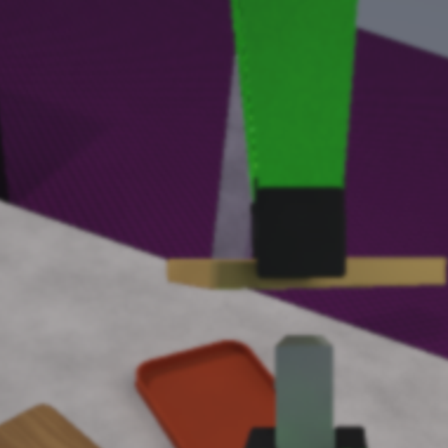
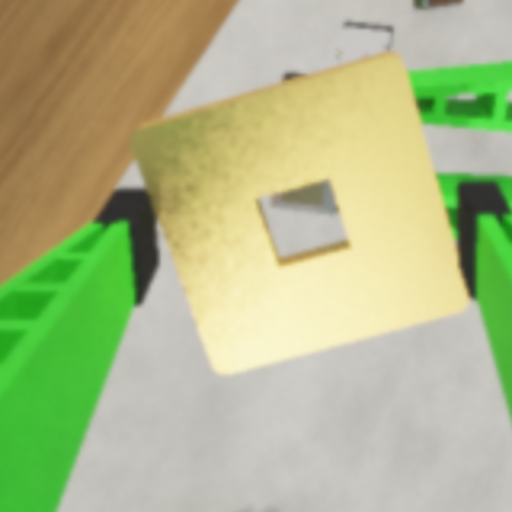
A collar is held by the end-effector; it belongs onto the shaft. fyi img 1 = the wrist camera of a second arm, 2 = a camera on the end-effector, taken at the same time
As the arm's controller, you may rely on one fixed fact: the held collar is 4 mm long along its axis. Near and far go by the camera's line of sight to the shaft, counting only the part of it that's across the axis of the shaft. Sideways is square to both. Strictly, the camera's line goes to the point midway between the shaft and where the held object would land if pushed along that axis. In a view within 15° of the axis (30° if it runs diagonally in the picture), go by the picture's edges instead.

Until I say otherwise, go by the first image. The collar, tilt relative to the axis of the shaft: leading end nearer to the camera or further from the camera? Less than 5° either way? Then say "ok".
Further

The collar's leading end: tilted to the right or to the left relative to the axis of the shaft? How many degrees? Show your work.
Leading end at (295, 282)
10 mm back along its center line: (294, 227)
If it were straight, that would be at (294, 228)
The difference has a component of 0.1 px to the left
At about 5.37 px/mm, that's 0.1 / 5.37 = 0.0 mm
Its tail end leans asin(0.0 / 10) = 0° that way
=> 0°

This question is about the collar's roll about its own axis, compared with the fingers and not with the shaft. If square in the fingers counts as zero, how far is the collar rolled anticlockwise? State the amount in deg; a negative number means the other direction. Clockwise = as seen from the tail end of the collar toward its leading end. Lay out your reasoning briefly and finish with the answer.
Across its leading end, its midline runs from (184, 285) to (394, 280)
Square in the fingers, that would run from (183, 284) to (404, 281)
So it's rolled about 15° anticlockwise
=> 15

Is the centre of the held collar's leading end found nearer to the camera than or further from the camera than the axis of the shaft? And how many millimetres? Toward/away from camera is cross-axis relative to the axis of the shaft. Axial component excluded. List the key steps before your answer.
The first image: leading end at (295, 282), shaft at (304, 335)
The second image: leading end at (304, 213), shaft at (303, 184)
Let g be the gap along the axis, d the offset away from the first image's camera, and s the offset to the right in the first image
s ≈ -1.5 mm
In the first image it looks 9.8 mm out along the axis: 1.0 g = 9.8
In the second image it looks 2.1 mm across the axis (right is positive): -0.93 d - 0.36 s = 2.1
Solving: g = 9.8 mm, d = -1.7 mm
=> Nearer, 1.7 mm

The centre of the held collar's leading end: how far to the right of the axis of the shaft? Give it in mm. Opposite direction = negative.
-1.5

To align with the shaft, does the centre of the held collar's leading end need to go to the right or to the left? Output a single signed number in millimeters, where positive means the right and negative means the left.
1.5

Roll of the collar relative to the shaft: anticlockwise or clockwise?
Anticlockwise
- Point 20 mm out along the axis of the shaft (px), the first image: (303, 228)
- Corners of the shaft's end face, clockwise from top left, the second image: (284, 161), (326, 167), (322, 206), (280, 201)
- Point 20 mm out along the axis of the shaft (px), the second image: (283, 226)
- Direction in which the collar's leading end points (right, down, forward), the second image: [0.01, -0.32, 0.95]
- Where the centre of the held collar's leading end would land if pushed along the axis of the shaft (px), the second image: (312, 194)
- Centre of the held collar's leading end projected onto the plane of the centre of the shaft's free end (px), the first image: (296, 335)

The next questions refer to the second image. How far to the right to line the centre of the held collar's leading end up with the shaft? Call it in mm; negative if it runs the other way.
-2.1

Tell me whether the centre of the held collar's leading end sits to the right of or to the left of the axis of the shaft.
Right
